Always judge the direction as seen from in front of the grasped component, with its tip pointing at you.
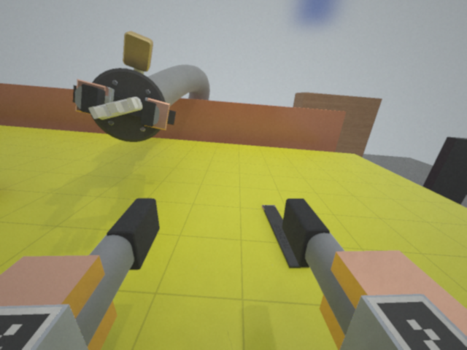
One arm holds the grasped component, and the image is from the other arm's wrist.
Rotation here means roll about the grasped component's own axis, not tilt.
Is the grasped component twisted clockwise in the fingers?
No
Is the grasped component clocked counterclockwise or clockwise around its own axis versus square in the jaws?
Counterclockwise
